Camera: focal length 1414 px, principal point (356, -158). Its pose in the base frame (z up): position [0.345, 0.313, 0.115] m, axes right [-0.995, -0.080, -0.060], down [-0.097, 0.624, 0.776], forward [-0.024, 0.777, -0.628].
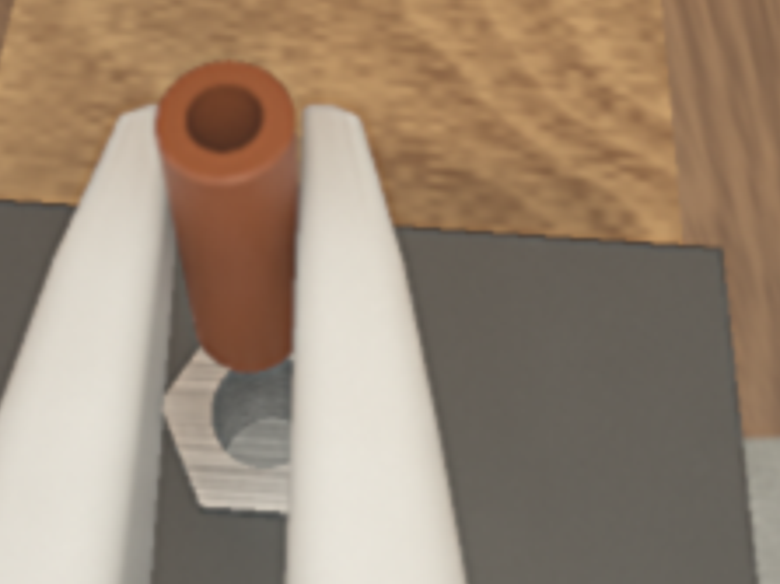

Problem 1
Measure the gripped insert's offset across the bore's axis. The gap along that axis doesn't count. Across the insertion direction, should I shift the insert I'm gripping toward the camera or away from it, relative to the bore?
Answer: I should shift it toward the camera.

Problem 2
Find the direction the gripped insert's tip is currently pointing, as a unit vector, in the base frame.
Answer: [-0.08, 1.00, 0.05]

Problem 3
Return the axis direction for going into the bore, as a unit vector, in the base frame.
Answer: [-0.06, 1.00, 0.00]

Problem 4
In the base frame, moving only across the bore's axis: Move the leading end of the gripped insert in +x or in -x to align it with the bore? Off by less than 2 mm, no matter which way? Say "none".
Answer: none

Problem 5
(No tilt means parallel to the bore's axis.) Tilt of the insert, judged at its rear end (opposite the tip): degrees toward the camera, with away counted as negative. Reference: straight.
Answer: -3°

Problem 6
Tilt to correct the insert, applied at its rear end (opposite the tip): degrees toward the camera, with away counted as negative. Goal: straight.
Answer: 3°
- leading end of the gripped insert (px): (250, 316)
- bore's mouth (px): (266, 410)
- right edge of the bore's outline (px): (321, 402)
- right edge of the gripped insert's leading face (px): (307, 308)
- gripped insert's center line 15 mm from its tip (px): (238, 222)
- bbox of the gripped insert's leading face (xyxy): [194, 263, 307, 372]
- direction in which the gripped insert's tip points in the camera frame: [0.00, 0.67, 0.74]
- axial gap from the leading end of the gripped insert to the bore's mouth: 16.5 mm
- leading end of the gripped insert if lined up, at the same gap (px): (260, 339)
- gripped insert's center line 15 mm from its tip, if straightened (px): (242, 233)
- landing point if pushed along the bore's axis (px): (257, 388)
